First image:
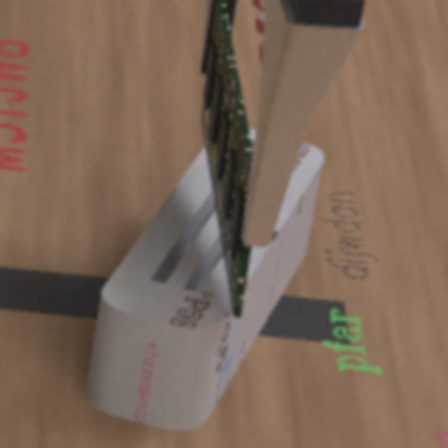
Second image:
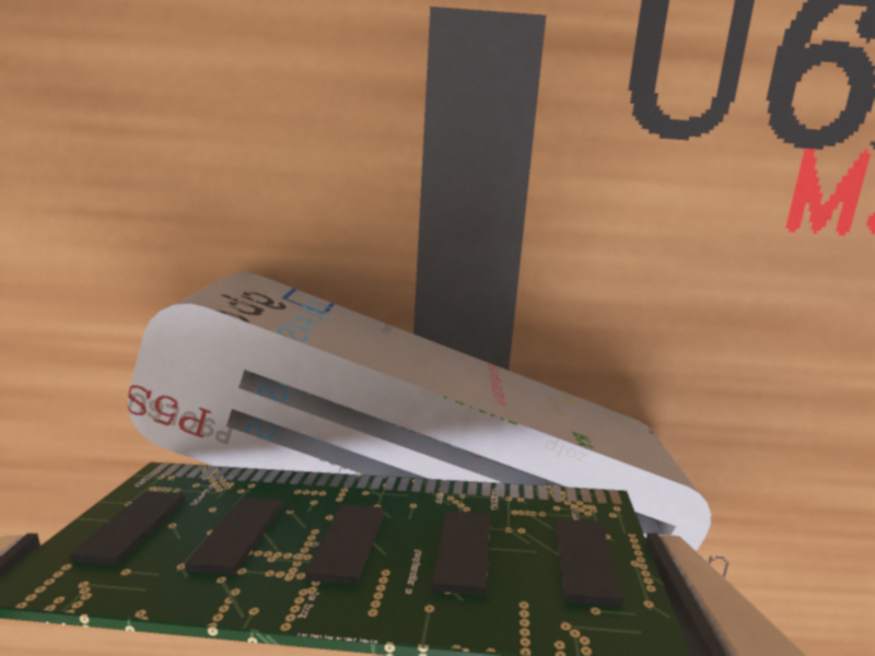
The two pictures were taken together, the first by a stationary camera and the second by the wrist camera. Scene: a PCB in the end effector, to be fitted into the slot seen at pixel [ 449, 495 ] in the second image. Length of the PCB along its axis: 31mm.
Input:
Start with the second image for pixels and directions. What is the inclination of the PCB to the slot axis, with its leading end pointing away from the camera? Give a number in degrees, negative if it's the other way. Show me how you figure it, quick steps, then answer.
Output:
Leading end at (377, 479)
30 mm back along its center line: (307, 634)
If it were straight, that would be at (341, 647)
The difference has a component of 8.4 px toward the camera
At about 8.03 px/mm, that's 8.4 / 8.03 = 1.0 mm
Its tail end leans asin(1.0 / 30) = 2° that way, so its leading end points away from the camera
Final answer: 2

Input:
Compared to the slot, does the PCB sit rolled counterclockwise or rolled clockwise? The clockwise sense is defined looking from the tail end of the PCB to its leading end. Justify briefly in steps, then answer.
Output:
Across its leading end, its midline runs from (160, 466) to (615, 493)
Matched to the slot, that would run from (165, 388) to (591, 570)
So it's rolled about 22° counterclockwise
Final answer: counterclockwise

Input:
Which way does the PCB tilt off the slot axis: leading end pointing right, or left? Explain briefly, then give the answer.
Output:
Leading end at (377, 479)
30 mm back along its center line: (307, 634)
If it were straight, that would be at (341, 647)
The difference has a component of 35.3 px left
At about 10.2 px/mm, that's 35.3 / 10.2 = 3.5 mm
Its tail end leans asin(3.5 / 30) = 7° that way, so its leading end points right
Final answer: right

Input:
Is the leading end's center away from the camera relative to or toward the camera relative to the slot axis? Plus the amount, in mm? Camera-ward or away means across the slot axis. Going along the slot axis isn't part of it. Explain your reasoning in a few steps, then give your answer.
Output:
The second image: leading end at (377, 479), slot at (449, 495)
The first image: leading end at (219, 215), slot at (240, 215)
Let g be the gap along the axis, d the offset away from the second image's camera, and s the offset to the right in the second image
s ≈ -11.4 mm
In the second image it looks -2.4 mm out along the axis: 0.55 g + 0.83 d + 0.09 s = -2.4
In the first image it looks -0.5 mm out along the axis: 0.89 g + 0.04 d + 0.45 s = -0.5
Solving: g = 5.4 mm, d = -5.3 mm
Final answer: toward, 5.3 mm
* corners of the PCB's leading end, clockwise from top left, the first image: (201, 125), (208, 125), (240, 313), (232, 313)
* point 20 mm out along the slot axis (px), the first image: (255, 131)
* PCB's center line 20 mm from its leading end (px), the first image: (231, 134)
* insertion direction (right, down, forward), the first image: [-0.05, 0.85, 0.53]
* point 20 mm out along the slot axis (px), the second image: (450, 585)
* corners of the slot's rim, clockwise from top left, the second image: (231, 408), (656, 558), (647, 573), (225, 426)
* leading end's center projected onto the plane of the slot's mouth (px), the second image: (381, 460)
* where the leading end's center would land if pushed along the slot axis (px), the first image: (216, 237)
